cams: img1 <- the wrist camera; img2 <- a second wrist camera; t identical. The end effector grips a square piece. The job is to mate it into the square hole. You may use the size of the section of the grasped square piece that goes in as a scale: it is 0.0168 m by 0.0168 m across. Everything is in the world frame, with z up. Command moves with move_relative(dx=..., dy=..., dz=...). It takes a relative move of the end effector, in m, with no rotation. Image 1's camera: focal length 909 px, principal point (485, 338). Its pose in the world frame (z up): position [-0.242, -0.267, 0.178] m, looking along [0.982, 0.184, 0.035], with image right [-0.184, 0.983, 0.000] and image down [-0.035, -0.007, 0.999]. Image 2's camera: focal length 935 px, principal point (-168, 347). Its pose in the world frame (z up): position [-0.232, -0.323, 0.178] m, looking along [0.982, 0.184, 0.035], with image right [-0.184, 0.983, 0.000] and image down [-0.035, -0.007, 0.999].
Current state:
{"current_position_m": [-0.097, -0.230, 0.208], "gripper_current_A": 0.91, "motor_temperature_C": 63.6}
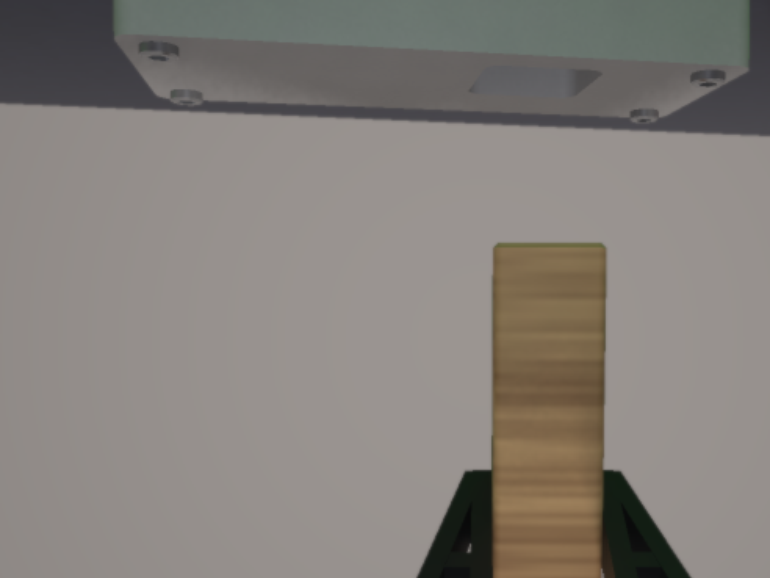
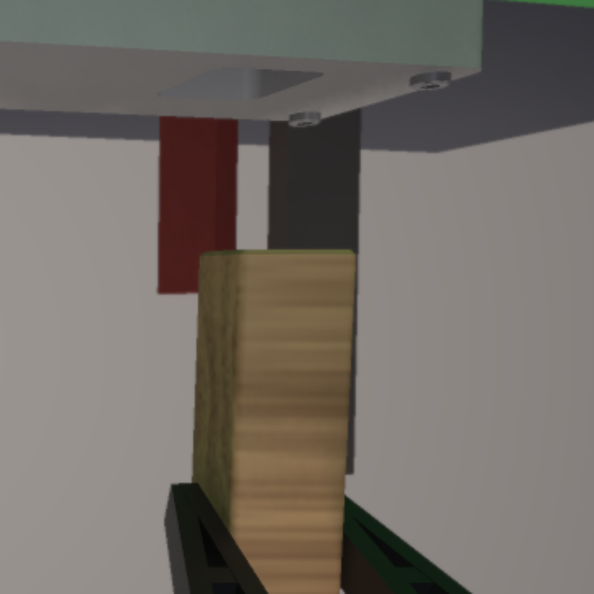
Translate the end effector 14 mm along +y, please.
move_relative(dx=0.000, dy=0.014, dz=0.000)
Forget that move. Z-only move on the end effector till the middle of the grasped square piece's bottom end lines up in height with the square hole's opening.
move_relative(dx=0.000, dy=0.000, dz=-0.027)
